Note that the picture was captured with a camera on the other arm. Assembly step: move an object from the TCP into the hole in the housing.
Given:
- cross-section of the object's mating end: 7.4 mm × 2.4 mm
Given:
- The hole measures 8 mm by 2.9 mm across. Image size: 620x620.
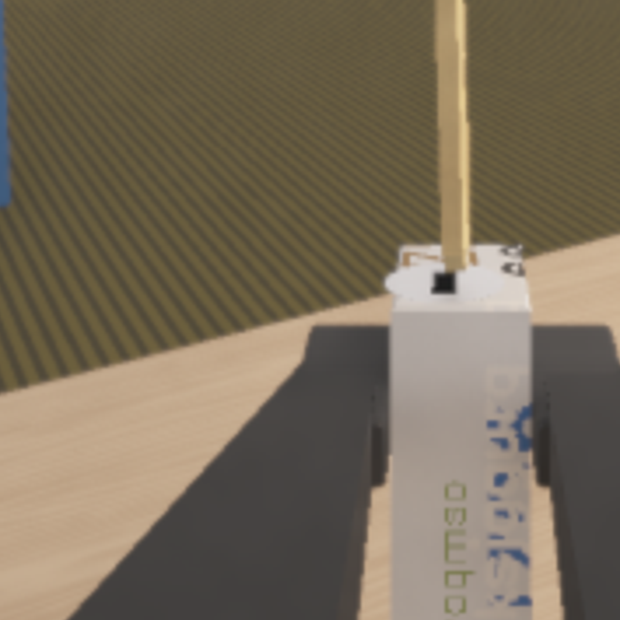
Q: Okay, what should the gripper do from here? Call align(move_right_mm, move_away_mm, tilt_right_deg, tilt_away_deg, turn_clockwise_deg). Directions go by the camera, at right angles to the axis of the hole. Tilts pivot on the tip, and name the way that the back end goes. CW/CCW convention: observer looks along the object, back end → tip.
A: align(-1.4, -0.1, 1, 7, -6)
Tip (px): (456, 267)
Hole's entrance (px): (444, 282)
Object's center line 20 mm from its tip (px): (452, 93)
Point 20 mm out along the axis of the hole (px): (444, 102)
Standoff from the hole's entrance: 0.0017 m
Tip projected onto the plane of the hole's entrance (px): (456, 282)
